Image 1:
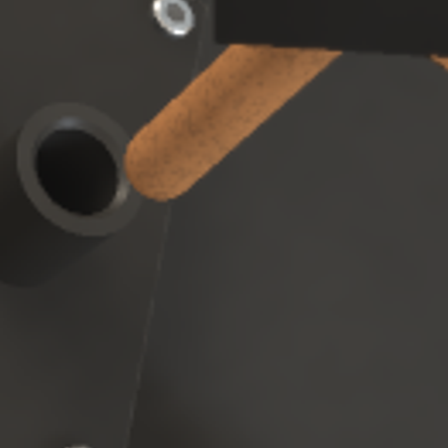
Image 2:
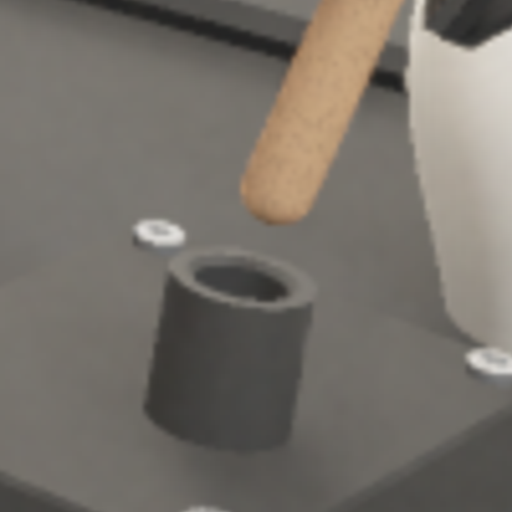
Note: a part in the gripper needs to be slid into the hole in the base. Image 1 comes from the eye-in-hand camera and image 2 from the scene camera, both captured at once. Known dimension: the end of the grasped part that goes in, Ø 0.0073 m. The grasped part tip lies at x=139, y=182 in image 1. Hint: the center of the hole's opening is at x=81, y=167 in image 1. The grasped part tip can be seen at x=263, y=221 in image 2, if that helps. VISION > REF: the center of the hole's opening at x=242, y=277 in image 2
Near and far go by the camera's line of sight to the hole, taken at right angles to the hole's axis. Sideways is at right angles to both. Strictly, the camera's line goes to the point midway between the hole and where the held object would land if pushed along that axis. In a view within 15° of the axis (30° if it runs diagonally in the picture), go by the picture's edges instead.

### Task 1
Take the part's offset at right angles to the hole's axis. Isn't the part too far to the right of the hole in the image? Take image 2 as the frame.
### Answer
Yes
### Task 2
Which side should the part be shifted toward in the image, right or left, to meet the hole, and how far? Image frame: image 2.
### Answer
Left, 1.1 mm
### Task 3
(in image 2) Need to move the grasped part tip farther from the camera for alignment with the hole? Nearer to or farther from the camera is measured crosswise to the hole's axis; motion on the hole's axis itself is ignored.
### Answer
Yes
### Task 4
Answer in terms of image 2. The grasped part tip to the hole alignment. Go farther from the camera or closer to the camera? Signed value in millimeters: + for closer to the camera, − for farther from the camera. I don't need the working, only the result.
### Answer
-5.0
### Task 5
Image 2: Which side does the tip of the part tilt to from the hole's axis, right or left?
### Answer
Left
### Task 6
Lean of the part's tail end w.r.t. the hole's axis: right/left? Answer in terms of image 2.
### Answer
Right
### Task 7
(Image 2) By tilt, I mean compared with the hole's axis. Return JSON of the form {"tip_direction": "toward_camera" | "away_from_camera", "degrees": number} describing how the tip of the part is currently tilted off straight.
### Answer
{"tip_direction": "toward_camera", "degrees": 12.0}
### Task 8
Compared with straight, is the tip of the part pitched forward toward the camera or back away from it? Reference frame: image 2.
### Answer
The tip is pitched forward toward the camera.
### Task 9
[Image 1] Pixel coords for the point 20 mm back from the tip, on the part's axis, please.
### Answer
x=269, y=63
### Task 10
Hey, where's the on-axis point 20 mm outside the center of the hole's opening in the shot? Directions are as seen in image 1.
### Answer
x=176, y=87
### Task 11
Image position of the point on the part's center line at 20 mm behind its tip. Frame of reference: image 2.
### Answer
x=343, y=40
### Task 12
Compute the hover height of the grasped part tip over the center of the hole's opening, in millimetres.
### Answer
8.4 mm
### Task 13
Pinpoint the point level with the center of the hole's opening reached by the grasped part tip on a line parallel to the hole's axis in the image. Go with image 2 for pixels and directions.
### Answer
x=249, y=297
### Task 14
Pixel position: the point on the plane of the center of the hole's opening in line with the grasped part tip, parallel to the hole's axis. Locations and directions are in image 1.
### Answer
x=100, y=213
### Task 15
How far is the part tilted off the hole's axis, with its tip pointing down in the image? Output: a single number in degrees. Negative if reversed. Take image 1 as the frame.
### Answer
3.2
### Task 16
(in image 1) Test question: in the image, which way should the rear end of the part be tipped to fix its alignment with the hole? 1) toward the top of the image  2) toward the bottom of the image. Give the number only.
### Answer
2
